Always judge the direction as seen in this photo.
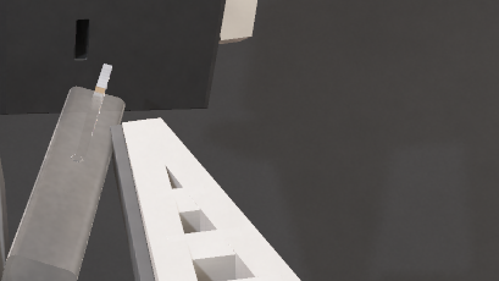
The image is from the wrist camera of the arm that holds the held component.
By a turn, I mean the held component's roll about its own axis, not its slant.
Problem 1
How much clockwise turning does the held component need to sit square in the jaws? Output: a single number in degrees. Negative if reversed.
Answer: -19
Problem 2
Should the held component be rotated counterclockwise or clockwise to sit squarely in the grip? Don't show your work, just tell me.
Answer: counterclockwise
